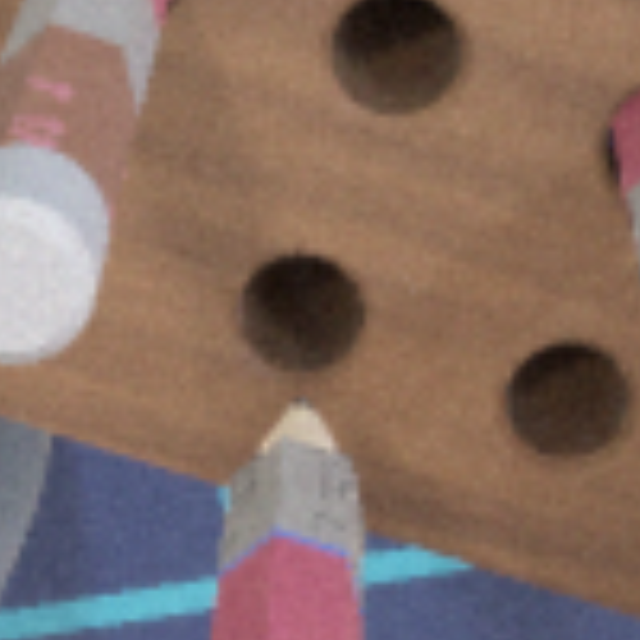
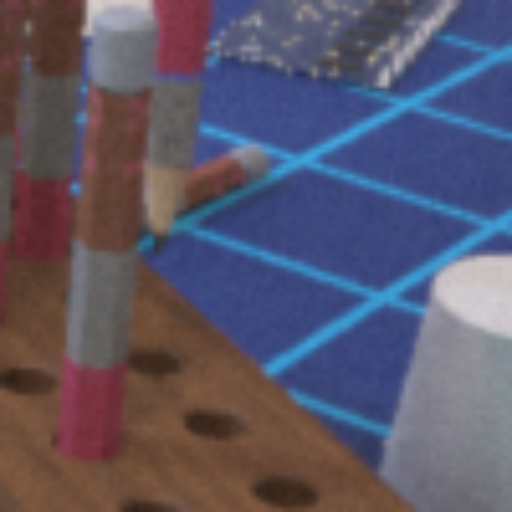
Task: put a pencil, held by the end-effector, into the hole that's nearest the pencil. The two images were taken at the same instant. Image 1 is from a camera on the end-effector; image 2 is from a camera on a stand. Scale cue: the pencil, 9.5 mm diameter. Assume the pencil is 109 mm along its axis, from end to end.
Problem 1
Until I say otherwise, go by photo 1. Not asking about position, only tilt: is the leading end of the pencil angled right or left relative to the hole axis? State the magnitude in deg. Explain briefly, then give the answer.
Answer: Leading end at (302, 402)
30 mm back along its center line: (291, 585)
If it were straight, that would be at (291, 585)
The difference has a component of 0.0 px left
At about 15.85 px/mm, that's 0.0 / 15.85 = 0.0 mm
Its tail end leans asin(0.0 / 30) = 0° that way
Answer: 0 degrees
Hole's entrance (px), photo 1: (300, 317)
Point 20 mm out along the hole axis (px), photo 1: (293, 417)
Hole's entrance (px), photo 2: (153, 358)
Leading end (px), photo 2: (157, 254)
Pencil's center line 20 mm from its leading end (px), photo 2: (169, 139)
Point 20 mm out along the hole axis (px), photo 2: (164, 247)
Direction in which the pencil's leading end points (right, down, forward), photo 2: [-0.09, 0.92, 0.38]
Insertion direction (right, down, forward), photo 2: [-0.09, 0.92, 0.38]
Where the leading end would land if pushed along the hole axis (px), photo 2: (147, 358)
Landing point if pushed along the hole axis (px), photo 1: (308, 309)
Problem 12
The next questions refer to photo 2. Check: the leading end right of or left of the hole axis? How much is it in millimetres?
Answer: 0.9 mm left
